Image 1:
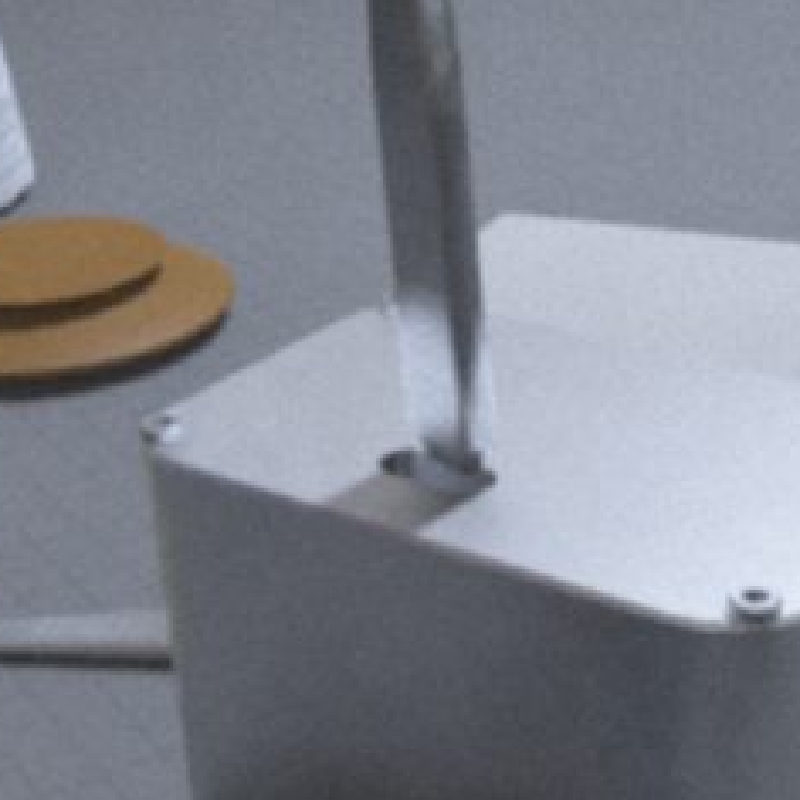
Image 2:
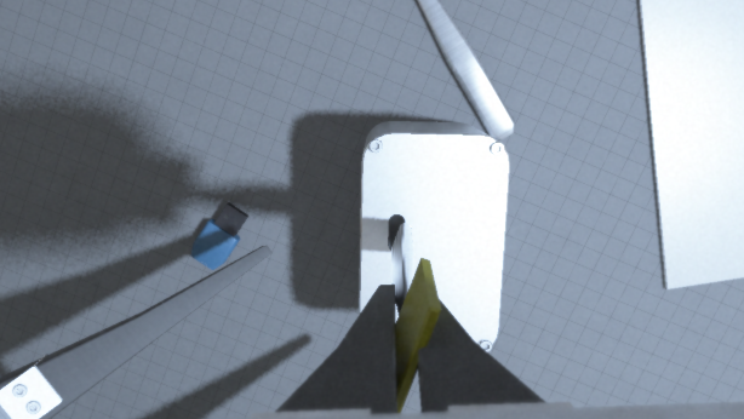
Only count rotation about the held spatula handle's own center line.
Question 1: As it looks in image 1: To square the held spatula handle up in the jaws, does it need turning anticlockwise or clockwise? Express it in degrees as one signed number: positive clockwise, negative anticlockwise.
-23
